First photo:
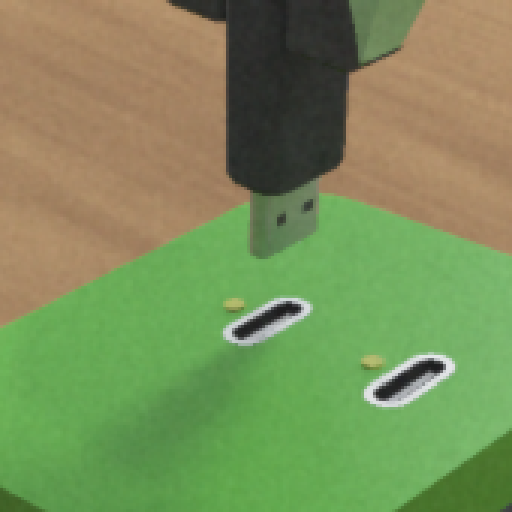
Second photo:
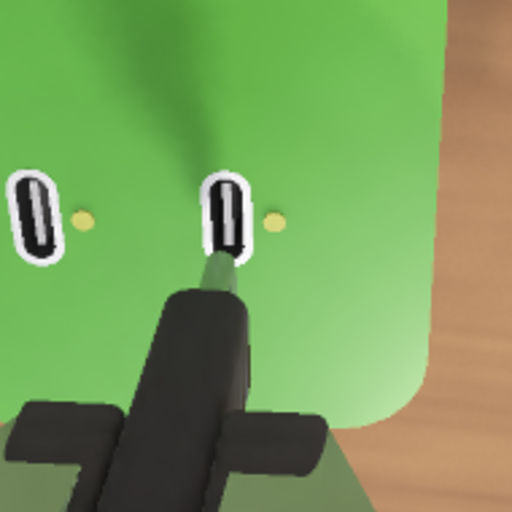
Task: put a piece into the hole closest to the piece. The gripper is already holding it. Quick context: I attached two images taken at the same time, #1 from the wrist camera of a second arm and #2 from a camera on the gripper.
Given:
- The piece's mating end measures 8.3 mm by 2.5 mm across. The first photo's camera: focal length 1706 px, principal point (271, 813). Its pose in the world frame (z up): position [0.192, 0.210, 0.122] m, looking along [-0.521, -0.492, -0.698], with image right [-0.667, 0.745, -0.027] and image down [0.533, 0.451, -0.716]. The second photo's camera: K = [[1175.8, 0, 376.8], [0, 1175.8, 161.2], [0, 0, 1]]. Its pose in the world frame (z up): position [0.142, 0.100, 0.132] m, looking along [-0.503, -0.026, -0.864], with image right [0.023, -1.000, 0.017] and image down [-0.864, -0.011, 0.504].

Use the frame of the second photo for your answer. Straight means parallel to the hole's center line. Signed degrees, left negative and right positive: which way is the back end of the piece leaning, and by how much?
-4°

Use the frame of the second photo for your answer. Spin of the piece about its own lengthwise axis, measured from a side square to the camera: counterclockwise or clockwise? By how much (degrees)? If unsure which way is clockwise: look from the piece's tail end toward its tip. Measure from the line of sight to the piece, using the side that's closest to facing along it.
Counterclockwise, 14°

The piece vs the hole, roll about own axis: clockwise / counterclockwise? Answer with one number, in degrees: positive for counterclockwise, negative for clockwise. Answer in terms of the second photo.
0

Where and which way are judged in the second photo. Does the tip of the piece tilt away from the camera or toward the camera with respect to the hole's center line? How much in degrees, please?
Toward, 1°

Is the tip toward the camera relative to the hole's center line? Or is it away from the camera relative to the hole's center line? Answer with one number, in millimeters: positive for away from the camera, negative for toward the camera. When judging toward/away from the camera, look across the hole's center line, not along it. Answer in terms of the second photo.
3

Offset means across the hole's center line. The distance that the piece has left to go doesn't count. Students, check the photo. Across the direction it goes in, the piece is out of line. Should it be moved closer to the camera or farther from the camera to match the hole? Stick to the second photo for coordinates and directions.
Closer
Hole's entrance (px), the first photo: (267, 321)
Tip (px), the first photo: (283, 242)
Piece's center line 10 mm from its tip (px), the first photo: (286, 136)
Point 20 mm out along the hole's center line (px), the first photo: (261, 108)
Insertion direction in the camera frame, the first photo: [0.03, 0.72, 0.70]
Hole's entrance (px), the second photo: (227, 219)
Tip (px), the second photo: (223, 289)
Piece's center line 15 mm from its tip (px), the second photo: (191, 408)
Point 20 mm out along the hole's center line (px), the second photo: (202, 365)
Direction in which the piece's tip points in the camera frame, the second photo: [0.05, -0.51, 0.86]
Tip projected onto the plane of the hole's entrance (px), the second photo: (230, 244)
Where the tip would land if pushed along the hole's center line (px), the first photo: (285, 310)
